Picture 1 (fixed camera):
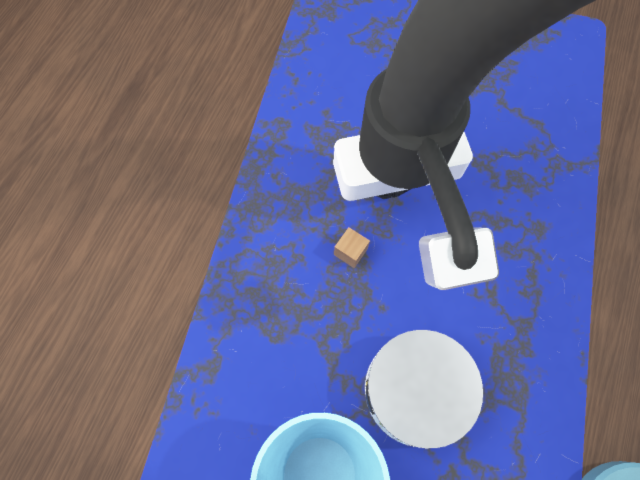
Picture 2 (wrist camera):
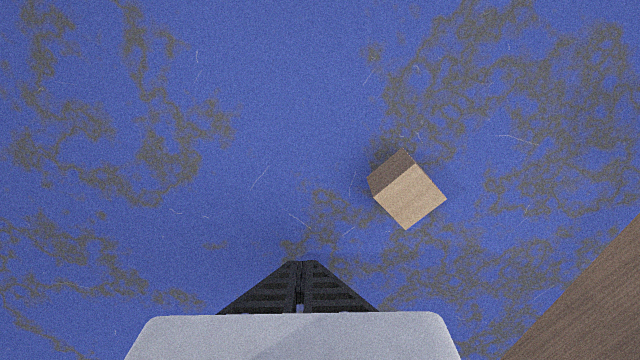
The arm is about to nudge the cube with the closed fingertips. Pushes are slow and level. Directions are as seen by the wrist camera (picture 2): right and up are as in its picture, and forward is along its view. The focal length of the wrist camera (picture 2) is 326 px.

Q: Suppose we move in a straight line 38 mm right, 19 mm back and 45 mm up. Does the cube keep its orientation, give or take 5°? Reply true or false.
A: false

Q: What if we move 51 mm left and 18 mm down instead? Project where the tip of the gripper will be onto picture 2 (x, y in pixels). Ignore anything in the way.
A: [199, 303]

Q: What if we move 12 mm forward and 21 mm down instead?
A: [303, 300]
